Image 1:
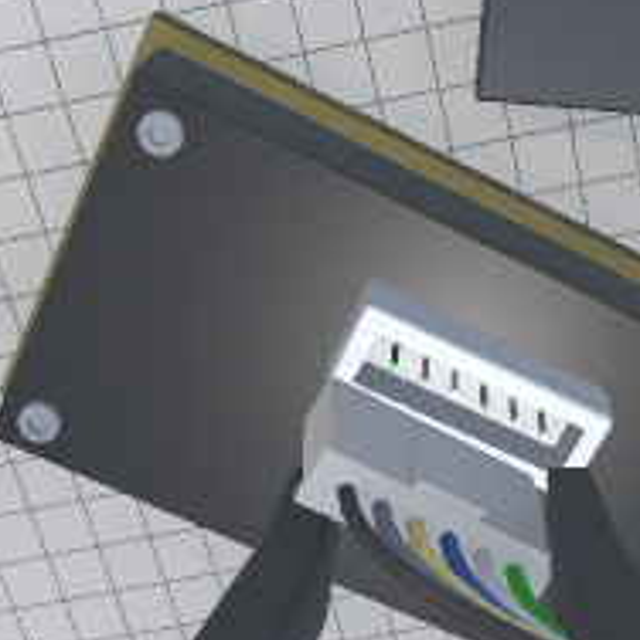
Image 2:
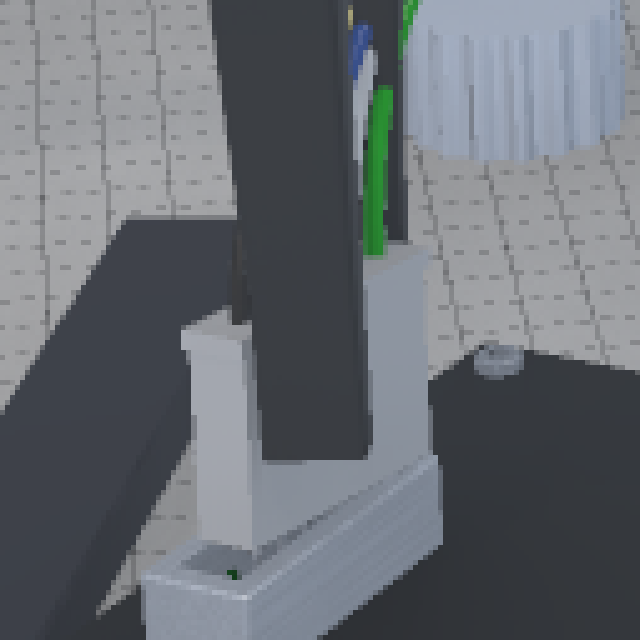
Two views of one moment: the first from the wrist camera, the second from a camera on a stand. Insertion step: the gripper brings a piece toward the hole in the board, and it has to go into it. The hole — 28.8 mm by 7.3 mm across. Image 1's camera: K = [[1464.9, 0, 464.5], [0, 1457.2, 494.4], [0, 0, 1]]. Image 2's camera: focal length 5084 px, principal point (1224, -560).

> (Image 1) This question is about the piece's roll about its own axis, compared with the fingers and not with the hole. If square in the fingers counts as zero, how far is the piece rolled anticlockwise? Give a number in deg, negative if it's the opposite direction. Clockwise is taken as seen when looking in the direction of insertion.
-30
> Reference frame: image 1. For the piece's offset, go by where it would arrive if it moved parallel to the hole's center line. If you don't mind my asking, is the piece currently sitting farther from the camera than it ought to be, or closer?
farther
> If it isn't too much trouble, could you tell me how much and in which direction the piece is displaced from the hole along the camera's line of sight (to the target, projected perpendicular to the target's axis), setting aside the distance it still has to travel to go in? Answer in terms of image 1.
3.5 mm away from the camera
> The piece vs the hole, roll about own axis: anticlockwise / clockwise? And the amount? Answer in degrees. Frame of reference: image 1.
3° clockwise
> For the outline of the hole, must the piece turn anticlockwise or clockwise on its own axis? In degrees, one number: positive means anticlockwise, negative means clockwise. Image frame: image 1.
3
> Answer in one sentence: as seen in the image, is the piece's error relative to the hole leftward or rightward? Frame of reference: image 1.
Its error is leftward.
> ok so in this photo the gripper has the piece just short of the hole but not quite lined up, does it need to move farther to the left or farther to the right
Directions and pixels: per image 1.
farther to the right
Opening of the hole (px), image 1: (470, 406)
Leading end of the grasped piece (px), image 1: (419, 447)
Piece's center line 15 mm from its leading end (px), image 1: (427, 502)
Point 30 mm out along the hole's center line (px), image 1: (473, 517)
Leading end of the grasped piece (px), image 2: (317, 497)
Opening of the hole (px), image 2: (293, 511)
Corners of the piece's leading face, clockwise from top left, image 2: (199, 541), (378, 444), (431, 455), (253, 554)
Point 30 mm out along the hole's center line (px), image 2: (276, 238)
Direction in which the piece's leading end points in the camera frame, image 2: [0.01, 0.98, 0.18]
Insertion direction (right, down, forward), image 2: [0.01, 0.97, 0.26]
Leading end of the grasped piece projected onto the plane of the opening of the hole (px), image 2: (320, 539)
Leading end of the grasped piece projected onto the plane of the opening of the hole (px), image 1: (420, 432)
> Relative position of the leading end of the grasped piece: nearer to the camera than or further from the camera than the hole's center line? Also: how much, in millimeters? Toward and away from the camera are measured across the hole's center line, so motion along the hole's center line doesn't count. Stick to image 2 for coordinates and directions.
6.7 mm nearer
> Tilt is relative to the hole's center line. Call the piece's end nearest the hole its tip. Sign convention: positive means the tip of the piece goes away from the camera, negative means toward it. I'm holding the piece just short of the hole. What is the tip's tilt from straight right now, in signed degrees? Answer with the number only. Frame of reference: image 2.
-4
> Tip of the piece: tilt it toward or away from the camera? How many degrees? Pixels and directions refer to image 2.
Away, 4°
